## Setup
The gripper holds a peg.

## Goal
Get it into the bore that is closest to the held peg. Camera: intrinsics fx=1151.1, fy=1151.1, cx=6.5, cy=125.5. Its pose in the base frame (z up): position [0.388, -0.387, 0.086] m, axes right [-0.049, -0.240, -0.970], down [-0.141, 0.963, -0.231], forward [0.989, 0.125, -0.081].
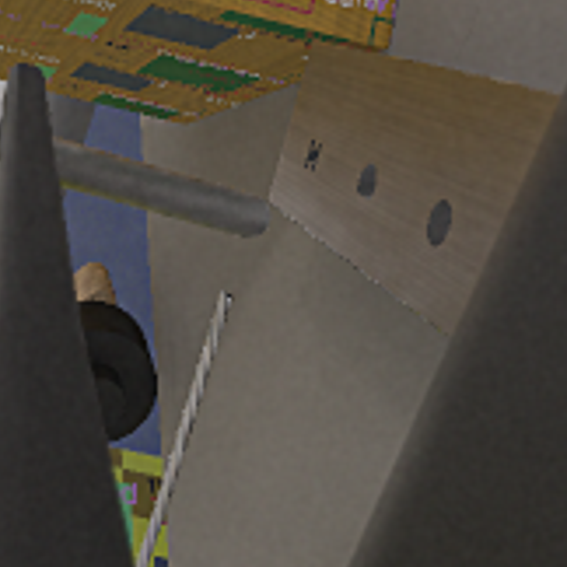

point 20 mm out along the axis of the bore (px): (293, 188)
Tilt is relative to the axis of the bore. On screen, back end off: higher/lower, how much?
Higher, 2°
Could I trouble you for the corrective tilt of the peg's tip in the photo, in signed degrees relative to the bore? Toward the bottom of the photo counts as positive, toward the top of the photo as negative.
-2°
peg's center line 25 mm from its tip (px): (88, 170)
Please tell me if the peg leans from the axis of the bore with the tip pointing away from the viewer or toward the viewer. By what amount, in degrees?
away, 11 degrees
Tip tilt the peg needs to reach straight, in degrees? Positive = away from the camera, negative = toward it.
-11°
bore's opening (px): (439, 222)
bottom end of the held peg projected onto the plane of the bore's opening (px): (436, 261)
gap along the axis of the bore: 22.9 mm
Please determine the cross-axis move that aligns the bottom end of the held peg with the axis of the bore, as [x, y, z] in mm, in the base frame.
[2.4, -4.6, 0.0]
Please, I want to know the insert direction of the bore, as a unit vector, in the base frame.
[0.00, 0.00, -1.00]
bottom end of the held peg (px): (267, 221)
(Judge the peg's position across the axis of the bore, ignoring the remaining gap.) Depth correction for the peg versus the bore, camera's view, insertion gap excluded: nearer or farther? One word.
farther
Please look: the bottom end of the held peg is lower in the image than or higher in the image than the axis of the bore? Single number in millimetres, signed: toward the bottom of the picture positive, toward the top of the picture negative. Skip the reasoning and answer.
4.9
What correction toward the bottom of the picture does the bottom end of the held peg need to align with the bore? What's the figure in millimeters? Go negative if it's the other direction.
-4.9
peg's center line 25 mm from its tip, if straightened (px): (76, 176)
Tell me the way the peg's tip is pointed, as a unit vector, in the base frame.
[0.18, 0.07, -0.98]
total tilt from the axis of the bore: 11 degrees
